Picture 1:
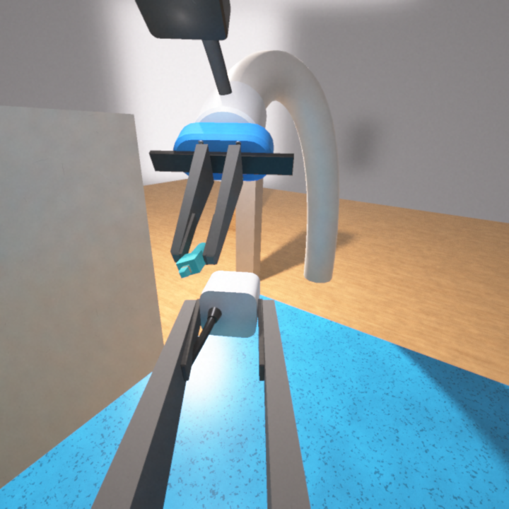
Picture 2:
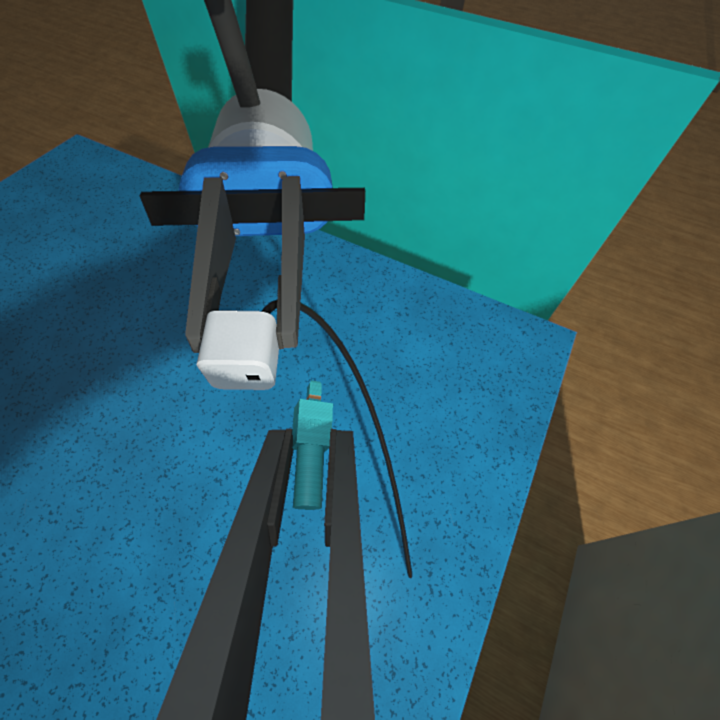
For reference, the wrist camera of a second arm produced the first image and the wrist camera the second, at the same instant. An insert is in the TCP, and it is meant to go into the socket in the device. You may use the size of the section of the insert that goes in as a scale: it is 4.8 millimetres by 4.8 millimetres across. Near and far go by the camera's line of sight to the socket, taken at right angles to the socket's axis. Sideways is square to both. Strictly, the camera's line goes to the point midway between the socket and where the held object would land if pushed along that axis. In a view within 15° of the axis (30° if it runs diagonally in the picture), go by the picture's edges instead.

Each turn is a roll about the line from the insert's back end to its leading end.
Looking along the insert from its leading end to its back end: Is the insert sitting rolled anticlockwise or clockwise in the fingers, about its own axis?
Anticlockwise
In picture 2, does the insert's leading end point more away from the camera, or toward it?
Away
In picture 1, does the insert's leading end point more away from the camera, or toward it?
Toward
